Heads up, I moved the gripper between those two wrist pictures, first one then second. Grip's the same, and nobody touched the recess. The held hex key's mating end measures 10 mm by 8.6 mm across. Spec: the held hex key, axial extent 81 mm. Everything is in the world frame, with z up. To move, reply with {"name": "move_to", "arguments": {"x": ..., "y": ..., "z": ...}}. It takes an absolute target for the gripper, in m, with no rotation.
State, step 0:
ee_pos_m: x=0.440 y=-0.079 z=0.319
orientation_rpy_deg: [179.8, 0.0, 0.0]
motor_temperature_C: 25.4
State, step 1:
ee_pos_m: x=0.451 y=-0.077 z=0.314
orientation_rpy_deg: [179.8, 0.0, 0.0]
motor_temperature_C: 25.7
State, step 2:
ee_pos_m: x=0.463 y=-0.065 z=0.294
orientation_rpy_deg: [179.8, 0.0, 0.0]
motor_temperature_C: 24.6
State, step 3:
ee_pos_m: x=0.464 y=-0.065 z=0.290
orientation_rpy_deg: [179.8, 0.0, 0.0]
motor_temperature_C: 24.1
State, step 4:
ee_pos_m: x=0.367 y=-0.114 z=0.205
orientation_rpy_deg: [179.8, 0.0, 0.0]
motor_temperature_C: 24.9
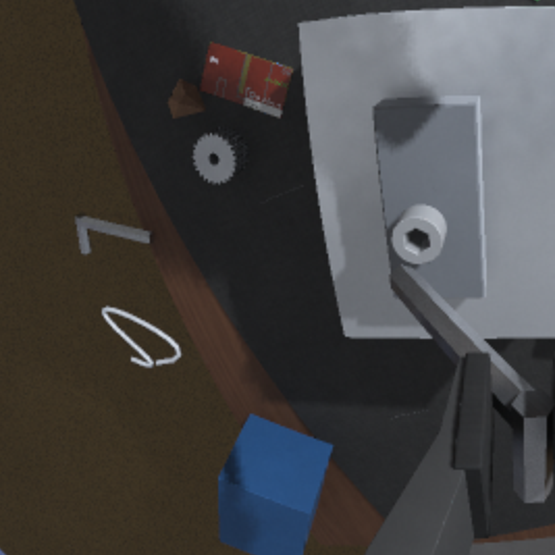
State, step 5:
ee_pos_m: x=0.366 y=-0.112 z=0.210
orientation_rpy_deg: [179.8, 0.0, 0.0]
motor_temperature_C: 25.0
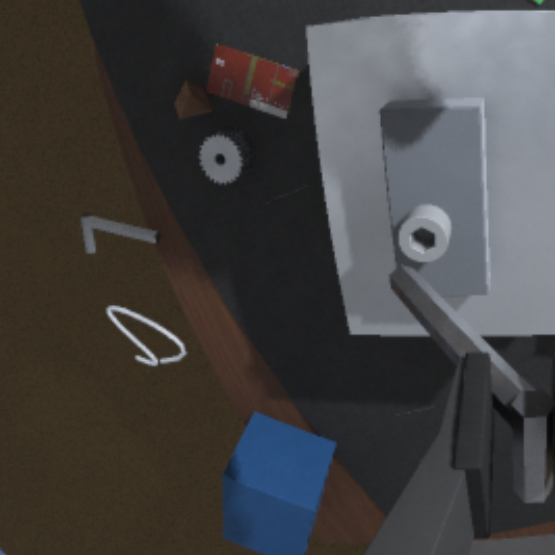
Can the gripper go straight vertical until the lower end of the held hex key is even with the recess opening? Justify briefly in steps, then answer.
Now at x=0.366 y=-0.112 z=0.210
Move by x=0.000 y=0.000 z=-0.038
x: 0.366 + 0.000 = 0.366
y: -0.112 + 0.000 = -0.112
z: 0.210 - 0.038 = 0.172
Final answer: {"name": "move_to", "arguments": {"x": 0.366, "y": -0.112, "z": 0.172}}
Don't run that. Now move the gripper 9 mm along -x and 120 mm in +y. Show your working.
Now at x=0.366 y=-0.112 z=0.210
Move by x=-0.009 y=0.120 z=0.000
x: 0.366 - 0.009 = 0.357
y: -0.112 + 0.120 = 0.008
z: 0.210 + 0.000 = 0.210
Final answer: {"name": "move_to", "arguments": {"x": 0.357, "y": 0.008, "z": 0.210}}
